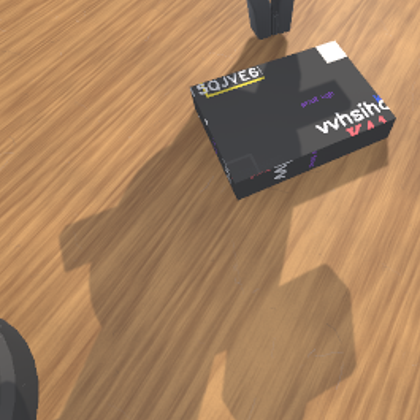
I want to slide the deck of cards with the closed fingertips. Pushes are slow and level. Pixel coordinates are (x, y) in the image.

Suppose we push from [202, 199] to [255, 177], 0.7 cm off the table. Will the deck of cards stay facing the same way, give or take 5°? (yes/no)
no
